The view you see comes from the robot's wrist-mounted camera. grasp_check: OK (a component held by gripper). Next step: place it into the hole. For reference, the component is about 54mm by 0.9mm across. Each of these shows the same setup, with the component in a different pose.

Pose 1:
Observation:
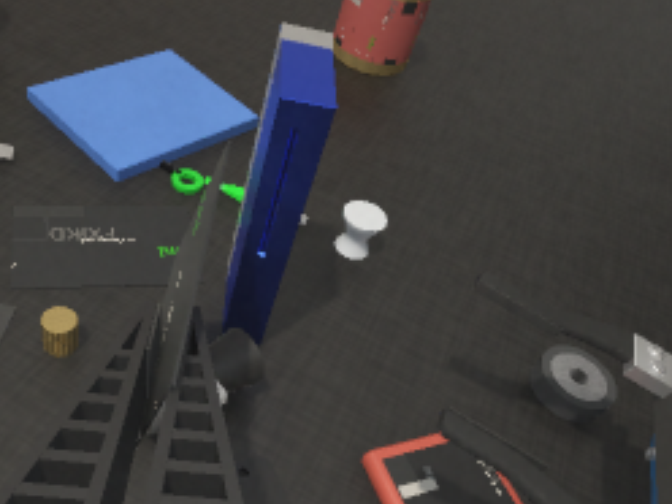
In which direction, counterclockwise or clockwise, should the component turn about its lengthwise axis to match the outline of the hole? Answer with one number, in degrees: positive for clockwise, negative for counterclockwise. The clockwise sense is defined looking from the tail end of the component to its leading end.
-12

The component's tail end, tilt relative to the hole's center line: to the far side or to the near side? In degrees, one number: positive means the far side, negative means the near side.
2

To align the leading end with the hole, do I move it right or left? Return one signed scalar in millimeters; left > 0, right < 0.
-25

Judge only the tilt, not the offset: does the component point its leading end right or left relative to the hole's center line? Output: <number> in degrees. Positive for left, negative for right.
-4
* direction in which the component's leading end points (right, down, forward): [0.12, -0.77, 0.62]

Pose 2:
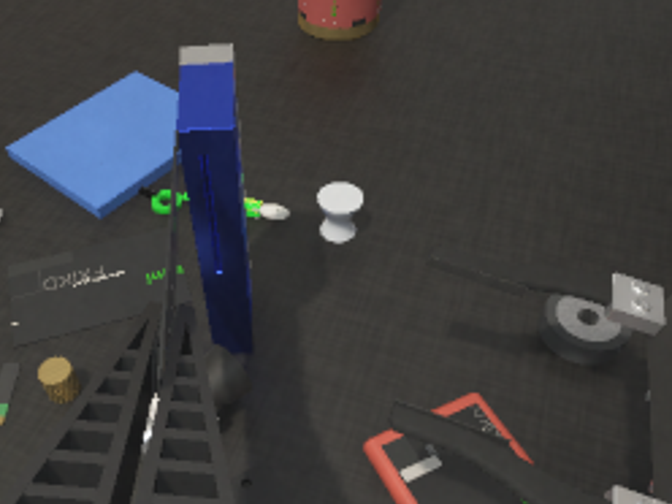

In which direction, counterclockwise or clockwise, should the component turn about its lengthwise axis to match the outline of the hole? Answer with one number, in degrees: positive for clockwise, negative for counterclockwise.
-9

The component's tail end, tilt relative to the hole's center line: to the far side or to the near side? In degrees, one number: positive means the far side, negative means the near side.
0

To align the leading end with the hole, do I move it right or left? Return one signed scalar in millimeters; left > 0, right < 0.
-12

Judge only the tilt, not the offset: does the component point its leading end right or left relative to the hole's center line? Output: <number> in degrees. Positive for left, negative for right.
0
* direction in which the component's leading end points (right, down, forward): [-0.03, -0.78, 0.62]

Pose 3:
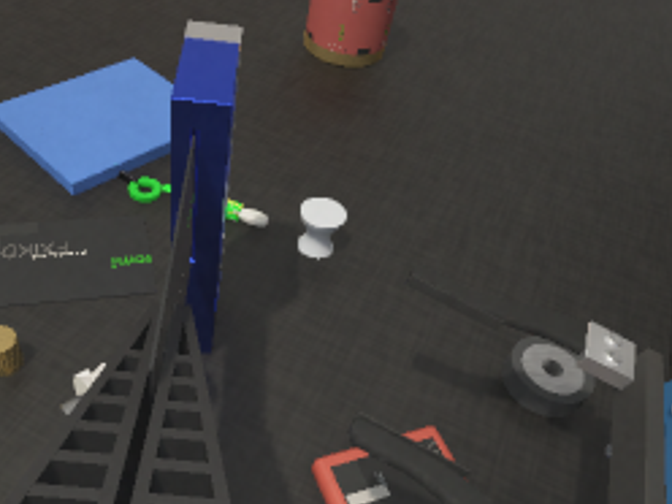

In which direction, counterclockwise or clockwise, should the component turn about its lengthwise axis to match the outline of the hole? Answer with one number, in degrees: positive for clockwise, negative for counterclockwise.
0

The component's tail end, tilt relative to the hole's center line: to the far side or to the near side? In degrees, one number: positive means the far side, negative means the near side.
0

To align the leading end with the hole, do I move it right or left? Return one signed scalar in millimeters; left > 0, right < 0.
0

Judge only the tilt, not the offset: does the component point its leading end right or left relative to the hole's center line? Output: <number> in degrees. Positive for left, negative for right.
0
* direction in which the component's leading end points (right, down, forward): [0.05, -0.76, 0.65]

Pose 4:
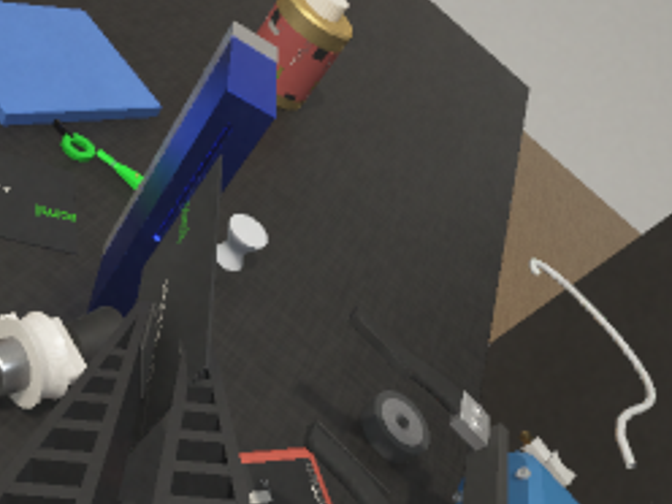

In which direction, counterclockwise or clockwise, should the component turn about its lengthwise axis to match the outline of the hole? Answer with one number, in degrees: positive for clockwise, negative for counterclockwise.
-1

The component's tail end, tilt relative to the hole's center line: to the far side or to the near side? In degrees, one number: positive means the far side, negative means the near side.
-3

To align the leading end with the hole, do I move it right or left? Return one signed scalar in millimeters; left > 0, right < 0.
-2

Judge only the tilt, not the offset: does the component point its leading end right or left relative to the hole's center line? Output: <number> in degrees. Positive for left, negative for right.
1
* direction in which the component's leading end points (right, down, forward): [0.00, -0.70, 0.71]

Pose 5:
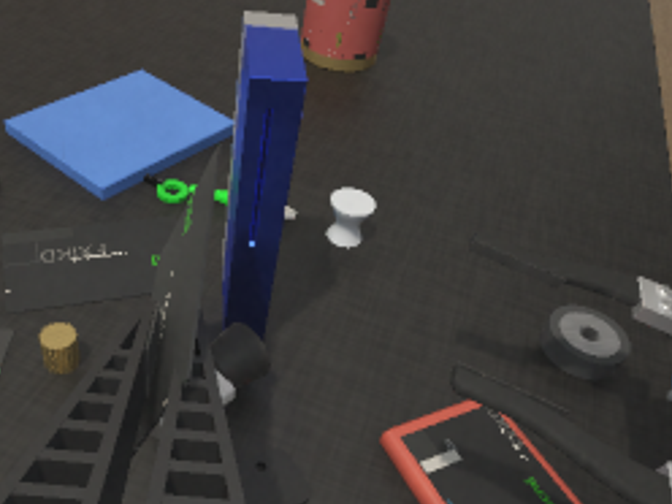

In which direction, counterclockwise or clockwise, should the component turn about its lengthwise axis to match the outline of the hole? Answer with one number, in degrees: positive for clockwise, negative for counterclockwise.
-20

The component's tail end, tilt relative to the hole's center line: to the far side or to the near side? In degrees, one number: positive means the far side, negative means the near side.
2

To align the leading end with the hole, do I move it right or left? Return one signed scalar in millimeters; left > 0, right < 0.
-24

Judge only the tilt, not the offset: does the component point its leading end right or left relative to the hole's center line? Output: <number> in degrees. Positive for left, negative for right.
-5
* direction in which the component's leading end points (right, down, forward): [0.05, -0.76, 0.65]

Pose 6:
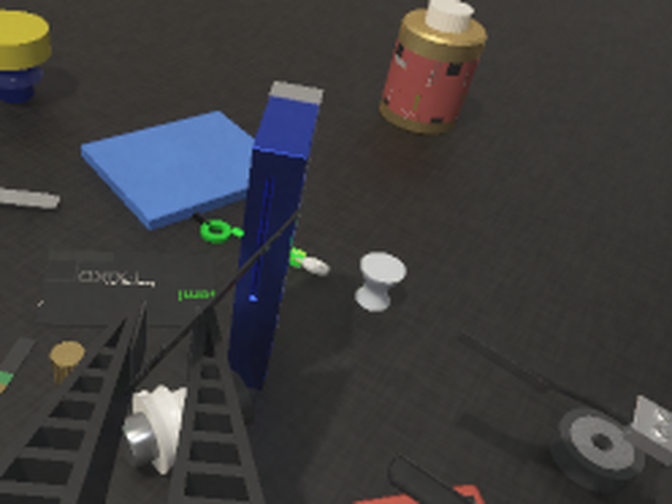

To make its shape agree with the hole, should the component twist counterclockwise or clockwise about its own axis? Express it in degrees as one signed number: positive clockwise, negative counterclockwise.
-27

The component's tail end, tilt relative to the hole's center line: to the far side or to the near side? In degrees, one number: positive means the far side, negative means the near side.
-7

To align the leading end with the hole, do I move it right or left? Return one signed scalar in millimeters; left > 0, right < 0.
2

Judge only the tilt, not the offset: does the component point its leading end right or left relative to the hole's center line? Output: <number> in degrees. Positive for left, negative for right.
-17
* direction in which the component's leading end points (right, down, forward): [0.43, -0.50, 0.75]

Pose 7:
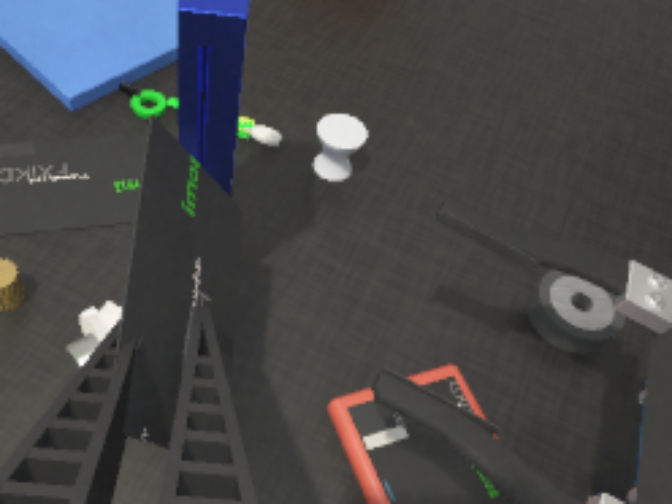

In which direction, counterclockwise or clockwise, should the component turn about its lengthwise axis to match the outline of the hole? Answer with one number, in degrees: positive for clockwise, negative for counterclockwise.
31

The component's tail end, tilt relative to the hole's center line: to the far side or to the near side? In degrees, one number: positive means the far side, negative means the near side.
11

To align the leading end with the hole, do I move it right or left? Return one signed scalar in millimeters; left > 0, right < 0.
2

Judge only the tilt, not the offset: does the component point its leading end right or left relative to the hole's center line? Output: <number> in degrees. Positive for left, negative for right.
1
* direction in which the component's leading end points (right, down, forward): [0.06, -0.93, 0.37]

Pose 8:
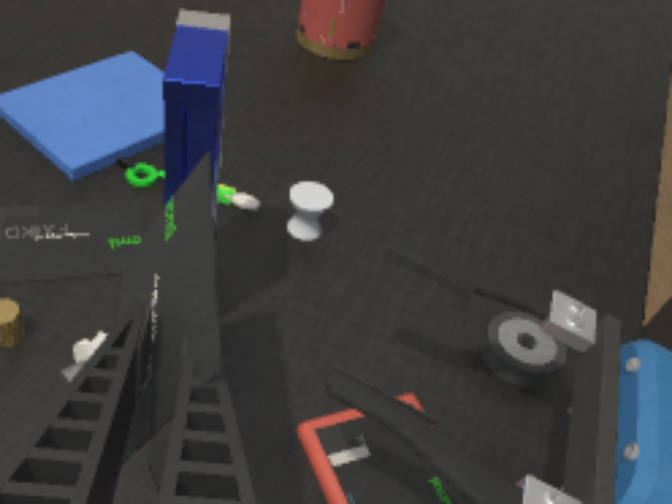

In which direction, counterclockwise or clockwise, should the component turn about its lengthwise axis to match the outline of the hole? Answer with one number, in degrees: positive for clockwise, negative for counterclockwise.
-31

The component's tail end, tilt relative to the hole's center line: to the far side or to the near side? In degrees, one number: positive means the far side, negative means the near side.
-4

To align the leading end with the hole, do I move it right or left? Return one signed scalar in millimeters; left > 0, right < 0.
-5

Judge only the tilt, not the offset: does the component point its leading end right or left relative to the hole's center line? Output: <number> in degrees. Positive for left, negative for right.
6
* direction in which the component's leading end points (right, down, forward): [-0.07, -0.73, 0.68]
